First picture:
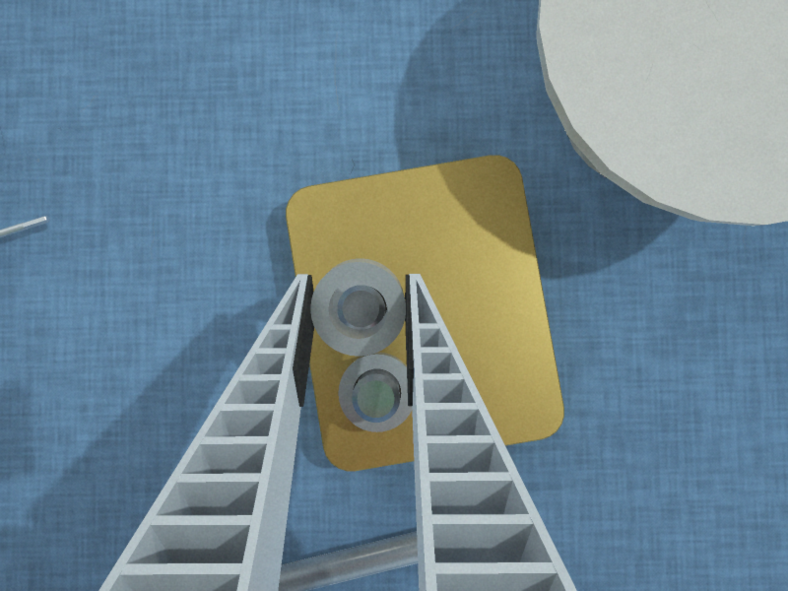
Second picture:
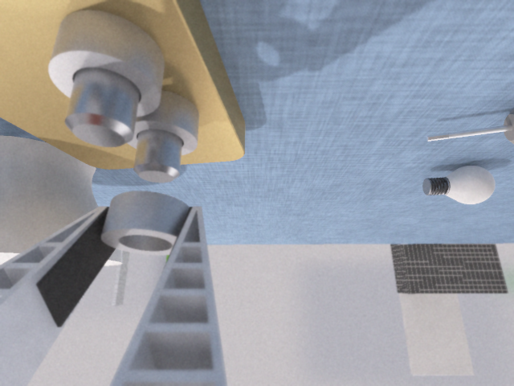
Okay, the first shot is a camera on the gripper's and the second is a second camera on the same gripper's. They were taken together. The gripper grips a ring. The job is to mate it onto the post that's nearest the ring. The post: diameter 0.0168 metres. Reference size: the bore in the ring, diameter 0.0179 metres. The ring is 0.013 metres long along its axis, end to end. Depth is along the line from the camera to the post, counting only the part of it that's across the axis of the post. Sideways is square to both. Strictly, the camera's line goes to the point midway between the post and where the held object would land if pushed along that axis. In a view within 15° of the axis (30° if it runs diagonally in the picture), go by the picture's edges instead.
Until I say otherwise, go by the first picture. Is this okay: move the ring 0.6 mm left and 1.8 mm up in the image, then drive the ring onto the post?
No. That move goes the wrong way. Tilt the ring's back end 10.8° up in the image, pivoting on its leading end. Move the ring 0.6 mm left and 1.8 mm down in the image. Then push it straight on.
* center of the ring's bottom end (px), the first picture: (360, 302)
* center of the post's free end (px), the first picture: (360, 308)
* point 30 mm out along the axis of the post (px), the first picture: (355, 307)
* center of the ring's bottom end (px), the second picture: (153, 209)
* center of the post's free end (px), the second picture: (156, 177)
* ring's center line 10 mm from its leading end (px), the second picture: (148, 234)
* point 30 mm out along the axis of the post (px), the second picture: (147, 257)
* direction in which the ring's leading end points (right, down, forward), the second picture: [0.00, -0.88, 0.48]
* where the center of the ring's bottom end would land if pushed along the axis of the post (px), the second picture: (156, 178)
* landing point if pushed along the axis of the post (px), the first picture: (362, 303)
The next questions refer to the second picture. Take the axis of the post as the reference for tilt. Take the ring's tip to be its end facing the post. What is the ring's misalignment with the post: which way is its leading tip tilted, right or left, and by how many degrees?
Right, 4.2 degrees
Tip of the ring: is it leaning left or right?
Right.
